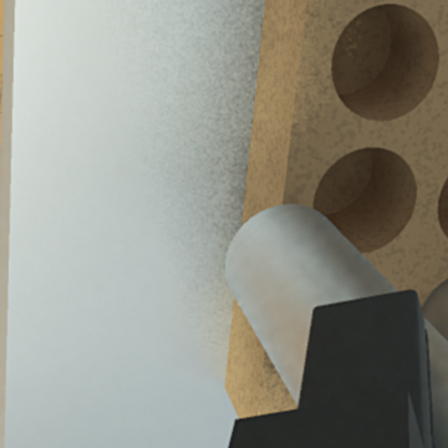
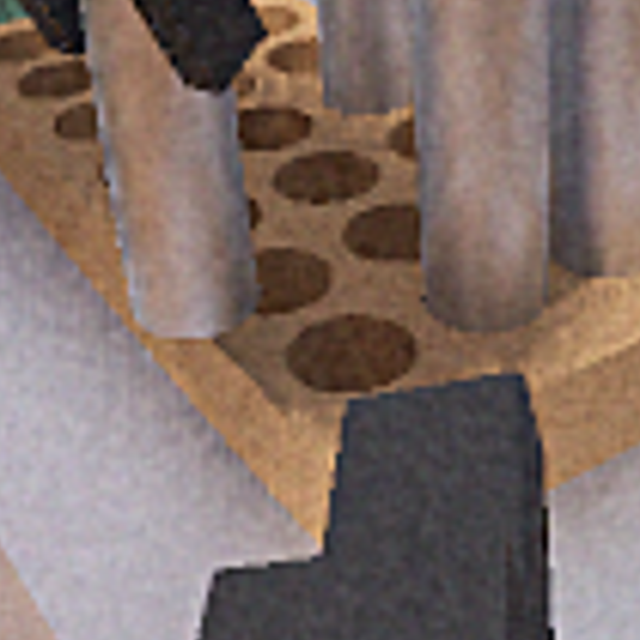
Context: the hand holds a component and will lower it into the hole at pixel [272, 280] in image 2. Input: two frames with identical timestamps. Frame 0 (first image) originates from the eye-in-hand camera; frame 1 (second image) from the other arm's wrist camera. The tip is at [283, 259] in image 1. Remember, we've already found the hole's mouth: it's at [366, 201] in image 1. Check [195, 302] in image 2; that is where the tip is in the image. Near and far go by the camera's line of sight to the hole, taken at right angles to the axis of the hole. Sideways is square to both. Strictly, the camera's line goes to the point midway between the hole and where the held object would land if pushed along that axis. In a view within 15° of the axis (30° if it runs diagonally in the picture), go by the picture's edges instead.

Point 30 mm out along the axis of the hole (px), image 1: [435, 260]
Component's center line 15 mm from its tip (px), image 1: [310, 294]
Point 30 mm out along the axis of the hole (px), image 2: [255, 140]
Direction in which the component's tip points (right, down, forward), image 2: [0.02, 0.87, 0.49]
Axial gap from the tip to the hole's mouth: 7.6 mm
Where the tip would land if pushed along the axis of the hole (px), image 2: [201, 337]
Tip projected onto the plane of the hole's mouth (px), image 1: [271, 244]

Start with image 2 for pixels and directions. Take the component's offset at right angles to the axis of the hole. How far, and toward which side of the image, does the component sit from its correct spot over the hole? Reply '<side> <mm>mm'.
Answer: left 14.3mm

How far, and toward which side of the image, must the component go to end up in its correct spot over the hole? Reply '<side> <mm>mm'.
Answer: right 14.3mm

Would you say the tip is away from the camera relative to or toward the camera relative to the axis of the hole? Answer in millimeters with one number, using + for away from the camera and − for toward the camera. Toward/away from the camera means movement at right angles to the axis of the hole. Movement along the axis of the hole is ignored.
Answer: -15.6

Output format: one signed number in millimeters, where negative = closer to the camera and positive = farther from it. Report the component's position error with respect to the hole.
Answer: -15.6
